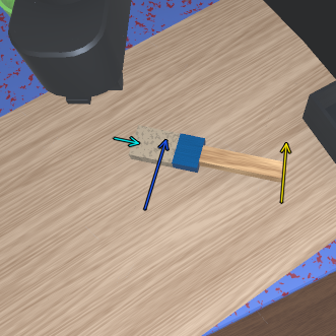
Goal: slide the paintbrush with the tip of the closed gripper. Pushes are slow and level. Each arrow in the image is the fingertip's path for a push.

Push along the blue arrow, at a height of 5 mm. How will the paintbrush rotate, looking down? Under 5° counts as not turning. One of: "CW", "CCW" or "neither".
CW
